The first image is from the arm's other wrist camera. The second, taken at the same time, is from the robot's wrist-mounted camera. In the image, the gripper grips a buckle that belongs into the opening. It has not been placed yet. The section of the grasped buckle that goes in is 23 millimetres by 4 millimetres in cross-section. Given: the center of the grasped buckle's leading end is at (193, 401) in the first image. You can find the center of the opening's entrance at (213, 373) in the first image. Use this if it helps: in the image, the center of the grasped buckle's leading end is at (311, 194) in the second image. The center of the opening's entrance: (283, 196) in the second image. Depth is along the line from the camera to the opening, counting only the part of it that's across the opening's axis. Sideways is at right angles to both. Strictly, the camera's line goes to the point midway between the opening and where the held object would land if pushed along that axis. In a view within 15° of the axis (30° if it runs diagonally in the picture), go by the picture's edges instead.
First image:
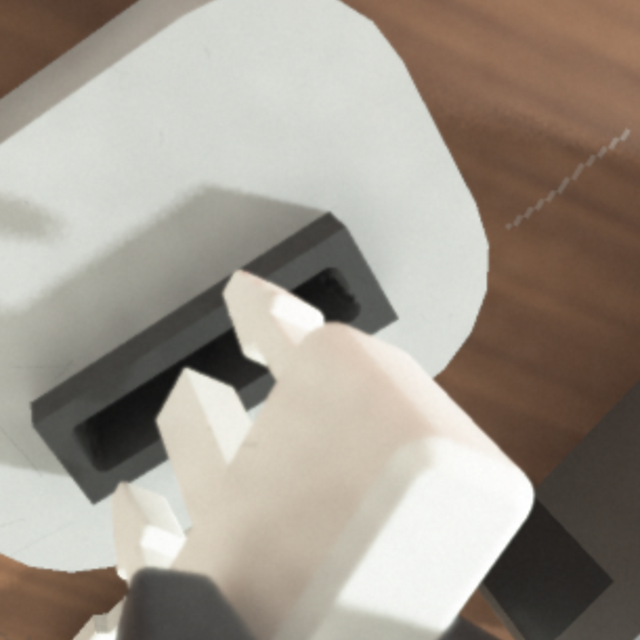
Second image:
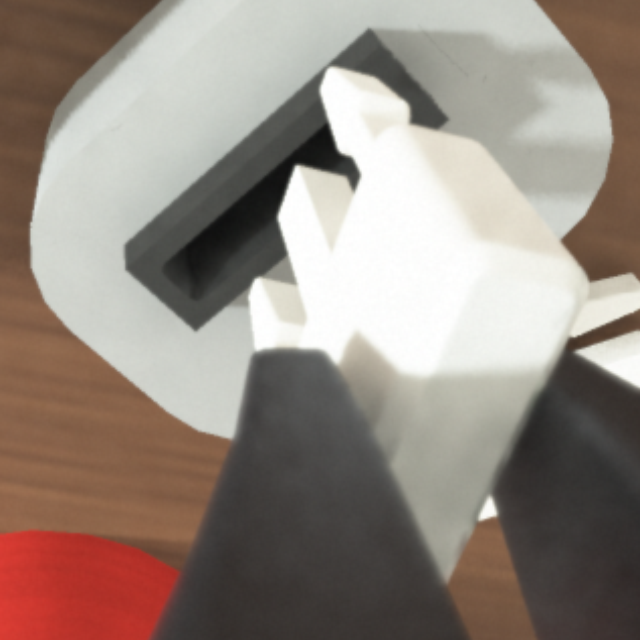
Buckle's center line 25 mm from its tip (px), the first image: (270, 582)
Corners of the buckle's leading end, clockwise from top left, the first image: (236, 268), (285, 290), (154, 521), (108, 504)
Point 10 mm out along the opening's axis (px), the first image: (239, 427)
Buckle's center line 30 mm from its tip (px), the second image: (400, 429)
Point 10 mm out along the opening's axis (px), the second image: (302, 253)
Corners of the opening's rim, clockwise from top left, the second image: (157, 269), (377, 78), (415, 119), (196, 304)
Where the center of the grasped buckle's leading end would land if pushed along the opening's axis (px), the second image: (305, 180)
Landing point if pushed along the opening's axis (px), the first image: (187, 387)
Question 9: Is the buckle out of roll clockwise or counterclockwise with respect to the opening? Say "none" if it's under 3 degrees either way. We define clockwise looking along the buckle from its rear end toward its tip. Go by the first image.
Counterclockwise
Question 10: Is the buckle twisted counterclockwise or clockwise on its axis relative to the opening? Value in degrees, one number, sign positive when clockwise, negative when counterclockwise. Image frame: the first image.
-31.1
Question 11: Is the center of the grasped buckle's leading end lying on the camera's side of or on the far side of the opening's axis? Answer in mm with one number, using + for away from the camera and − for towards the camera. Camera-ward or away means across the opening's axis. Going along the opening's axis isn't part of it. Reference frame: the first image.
+0.2
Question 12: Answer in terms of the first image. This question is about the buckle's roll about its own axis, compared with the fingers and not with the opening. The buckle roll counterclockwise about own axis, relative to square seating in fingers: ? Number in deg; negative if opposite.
-13.3
